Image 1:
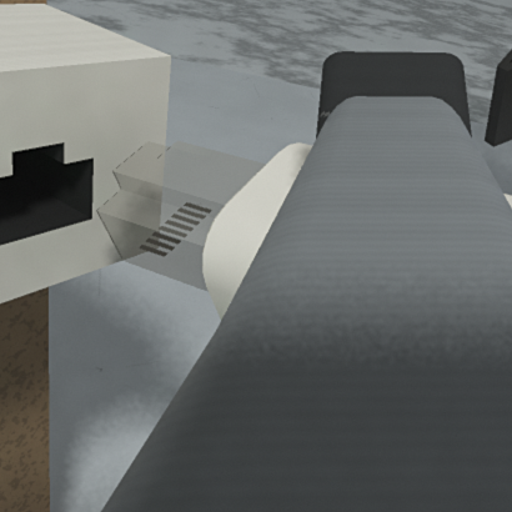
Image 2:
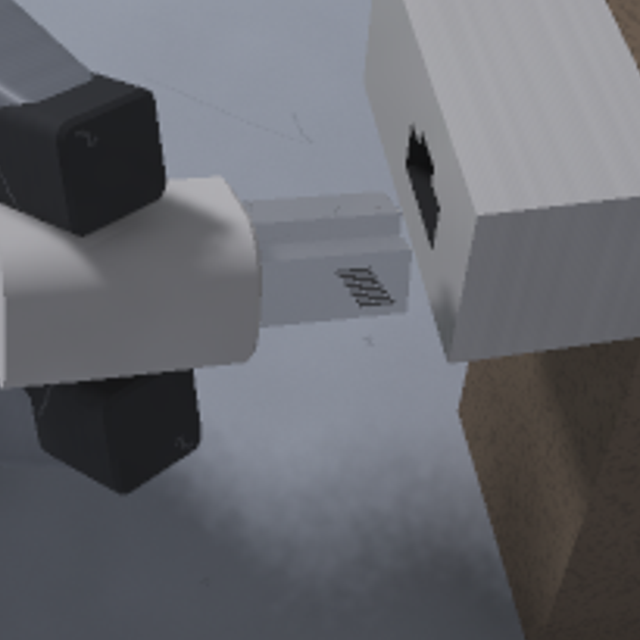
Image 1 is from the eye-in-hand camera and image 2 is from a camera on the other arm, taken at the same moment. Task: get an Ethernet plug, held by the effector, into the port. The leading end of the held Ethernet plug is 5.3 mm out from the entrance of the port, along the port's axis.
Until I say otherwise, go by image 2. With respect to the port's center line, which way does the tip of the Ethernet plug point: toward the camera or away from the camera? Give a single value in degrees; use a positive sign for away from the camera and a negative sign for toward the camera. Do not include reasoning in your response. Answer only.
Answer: 8
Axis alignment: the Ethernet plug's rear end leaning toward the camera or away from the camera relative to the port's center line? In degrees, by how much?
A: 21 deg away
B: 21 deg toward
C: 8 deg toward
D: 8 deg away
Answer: C
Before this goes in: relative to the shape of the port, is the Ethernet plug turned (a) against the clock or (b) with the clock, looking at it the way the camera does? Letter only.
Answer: a
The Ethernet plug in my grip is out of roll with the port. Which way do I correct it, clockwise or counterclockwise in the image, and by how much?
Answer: Clockwise, by 24°.
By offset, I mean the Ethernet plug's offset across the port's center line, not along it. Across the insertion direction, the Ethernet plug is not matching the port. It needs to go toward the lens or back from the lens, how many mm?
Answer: Back from the lens, 5.6 mm.
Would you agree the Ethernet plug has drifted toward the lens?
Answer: Yes
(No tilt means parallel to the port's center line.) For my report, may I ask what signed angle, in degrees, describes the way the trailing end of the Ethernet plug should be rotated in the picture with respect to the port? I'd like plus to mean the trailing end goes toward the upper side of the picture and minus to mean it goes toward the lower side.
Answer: -2°
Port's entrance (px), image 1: (39, 202)
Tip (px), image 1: (148, 199)
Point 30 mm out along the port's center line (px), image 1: (280, 341)
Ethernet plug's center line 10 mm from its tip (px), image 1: (225, 223)
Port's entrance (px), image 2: (422, 186)
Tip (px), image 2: (389, 253)
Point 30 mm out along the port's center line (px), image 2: (120, 220)
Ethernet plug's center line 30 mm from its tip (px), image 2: (73, 281)
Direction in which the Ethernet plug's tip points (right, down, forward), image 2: [0.93, -0.05, 0.36]
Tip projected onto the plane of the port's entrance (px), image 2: (442, 247)
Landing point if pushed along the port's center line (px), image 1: (113, 180)
